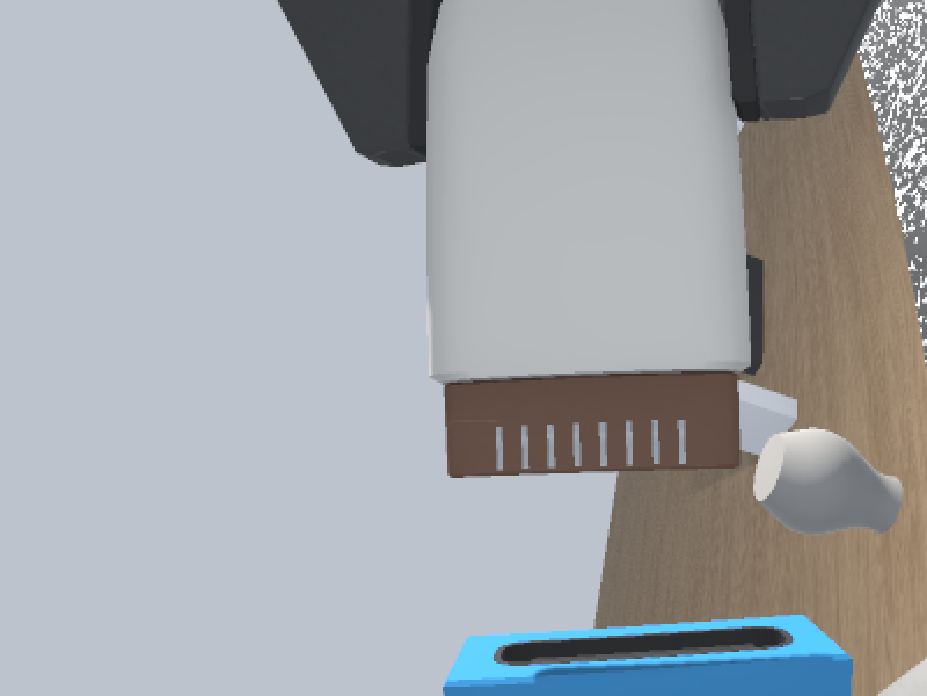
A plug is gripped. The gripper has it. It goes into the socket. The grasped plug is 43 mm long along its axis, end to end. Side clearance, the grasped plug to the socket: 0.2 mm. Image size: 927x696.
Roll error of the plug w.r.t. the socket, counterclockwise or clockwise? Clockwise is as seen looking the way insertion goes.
clockwise
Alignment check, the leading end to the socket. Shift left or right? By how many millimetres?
3.5 mm right
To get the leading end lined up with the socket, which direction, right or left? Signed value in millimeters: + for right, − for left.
3.5
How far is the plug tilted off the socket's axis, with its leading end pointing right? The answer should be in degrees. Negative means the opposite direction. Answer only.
-1
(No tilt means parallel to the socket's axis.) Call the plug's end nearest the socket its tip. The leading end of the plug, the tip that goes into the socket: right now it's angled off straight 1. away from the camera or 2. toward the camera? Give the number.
2
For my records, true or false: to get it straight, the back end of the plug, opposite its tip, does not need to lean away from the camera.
True
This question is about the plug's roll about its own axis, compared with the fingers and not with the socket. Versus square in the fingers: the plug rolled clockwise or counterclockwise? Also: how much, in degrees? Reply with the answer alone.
12° counterclockwise
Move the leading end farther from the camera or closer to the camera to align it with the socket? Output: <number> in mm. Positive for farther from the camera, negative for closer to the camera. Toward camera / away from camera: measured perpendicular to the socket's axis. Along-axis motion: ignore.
-0.2
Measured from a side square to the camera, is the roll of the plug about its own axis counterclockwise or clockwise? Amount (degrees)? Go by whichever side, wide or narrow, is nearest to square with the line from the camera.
4° clockwise
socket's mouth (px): [644, 645]
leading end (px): [593, 471]
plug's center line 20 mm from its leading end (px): [585, 236]
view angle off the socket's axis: 74°
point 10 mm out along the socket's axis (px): [638, 531]
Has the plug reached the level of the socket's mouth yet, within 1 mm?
no
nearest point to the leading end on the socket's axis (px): [635, 468]
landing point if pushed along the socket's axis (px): [603, 647]
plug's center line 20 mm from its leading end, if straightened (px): [580, 235]
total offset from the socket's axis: 3.5 mm
